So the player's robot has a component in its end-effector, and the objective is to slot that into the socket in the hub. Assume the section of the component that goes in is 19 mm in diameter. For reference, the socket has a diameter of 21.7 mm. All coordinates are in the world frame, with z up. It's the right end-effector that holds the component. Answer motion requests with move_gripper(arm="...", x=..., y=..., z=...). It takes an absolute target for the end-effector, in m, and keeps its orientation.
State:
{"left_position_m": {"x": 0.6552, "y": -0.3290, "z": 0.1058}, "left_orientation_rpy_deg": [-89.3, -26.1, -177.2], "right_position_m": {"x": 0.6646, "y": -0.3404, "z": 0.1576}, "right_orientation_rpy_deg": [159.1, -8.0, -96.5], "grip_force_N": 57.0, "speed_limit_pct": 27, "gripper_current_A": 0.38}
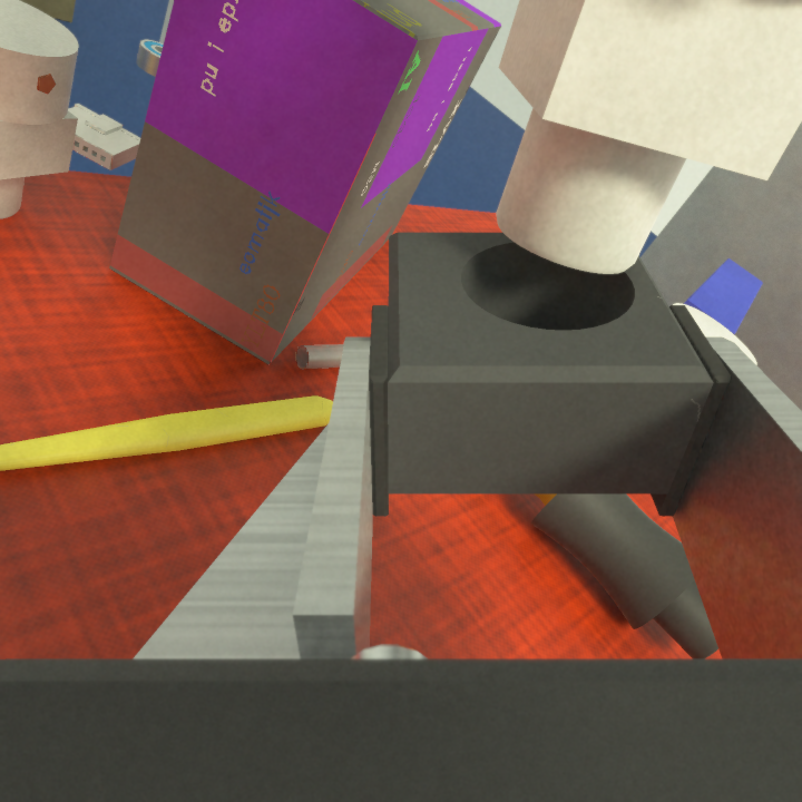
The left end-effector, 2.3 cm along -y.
move_gripper(arm="left", x=0.6552, y=-0.3520, z=0.1058)
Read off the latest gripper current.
0.38 A
